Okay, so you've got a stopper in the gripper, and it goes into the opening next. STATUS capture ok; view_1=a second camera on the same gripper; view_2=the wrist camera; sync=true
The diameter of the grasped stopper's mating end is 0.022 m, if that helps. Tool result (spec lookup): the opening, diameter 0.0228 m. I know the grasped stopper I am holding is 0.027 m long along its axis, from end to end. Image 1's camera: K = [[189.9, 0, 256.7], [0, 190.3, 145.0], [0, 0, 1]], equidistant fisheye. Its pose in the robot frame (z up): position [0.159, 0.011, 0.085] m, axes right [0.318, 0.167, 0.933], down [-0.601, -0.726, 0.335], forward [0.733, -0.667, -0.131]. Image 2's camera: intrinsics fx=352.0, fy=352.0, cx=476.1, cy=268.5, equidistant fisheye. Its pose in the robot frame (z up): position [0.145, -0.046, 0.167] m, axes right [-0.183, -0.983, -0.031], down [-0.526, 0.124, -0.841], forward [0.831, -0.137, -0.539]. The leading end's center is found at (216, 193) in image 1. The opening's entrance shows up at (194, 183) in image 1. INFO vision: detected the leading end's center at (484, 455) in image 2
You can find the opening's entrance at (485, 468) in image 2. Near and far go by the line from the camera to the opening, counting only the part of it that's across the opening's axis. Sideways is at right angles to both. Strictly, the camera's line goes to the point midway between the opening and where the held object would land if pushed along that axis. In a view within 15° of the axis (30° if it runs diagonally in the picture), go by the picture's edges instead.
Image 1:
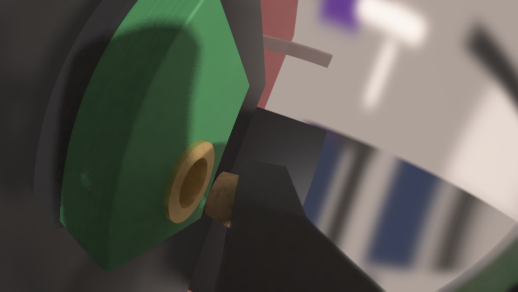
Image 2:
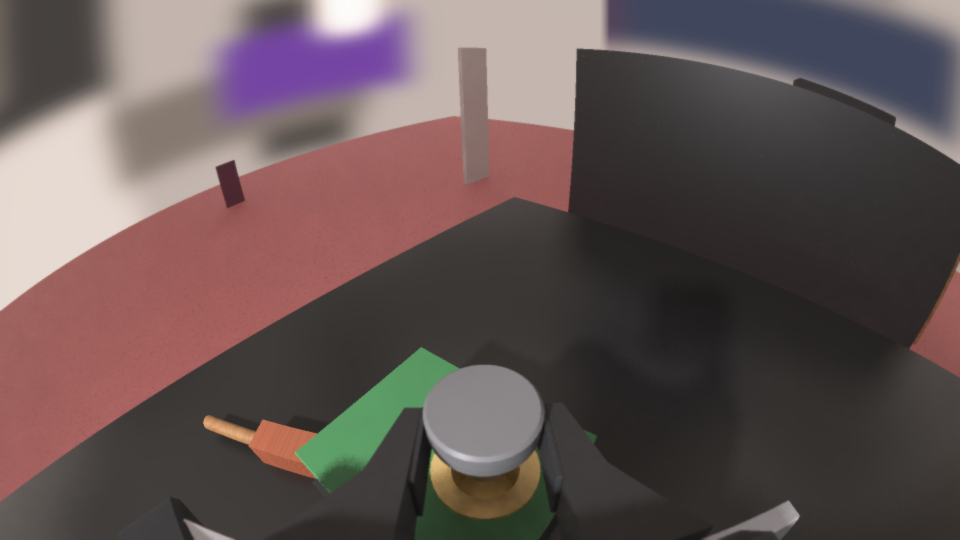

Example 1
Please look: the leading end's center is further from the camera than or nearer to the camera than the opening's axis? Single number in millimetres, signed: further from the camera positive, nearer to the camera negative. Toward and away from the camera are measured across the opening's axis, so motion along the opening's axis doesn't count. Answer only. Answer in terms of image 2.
0.0
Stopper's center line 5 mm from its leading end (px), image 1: (227, 198)
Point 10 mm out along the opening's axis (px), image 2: (484, 455)
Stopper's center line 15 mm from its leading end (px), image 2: (484, 431)
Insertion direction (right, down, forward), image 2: [0.03, 0.84, 0.54]
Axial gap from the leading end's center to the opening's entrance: 10.1 mm
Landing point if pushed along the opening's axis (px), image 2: (485, 468)
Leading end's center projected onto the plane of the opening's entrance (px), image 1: (194, 183)
